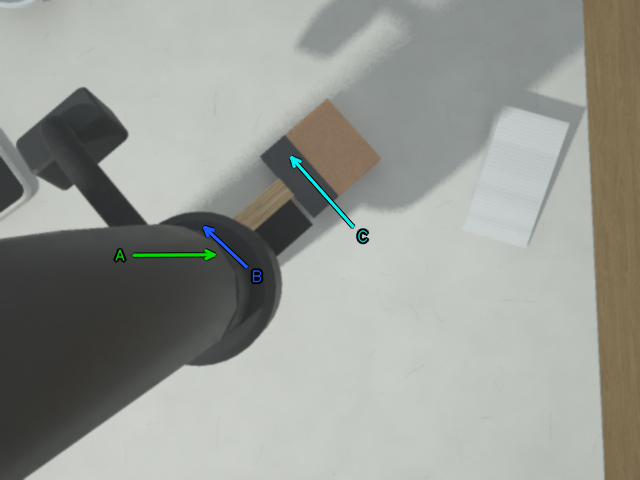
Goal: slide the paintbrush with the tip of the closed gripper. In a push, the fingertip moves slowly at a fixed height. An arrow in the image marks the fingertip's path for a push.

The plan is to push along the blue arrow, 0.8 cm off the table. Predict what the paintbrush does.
It slides, and turns clockwise by about 20° (seen from above).

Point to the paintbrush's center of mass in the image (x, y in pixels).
[292, 183]
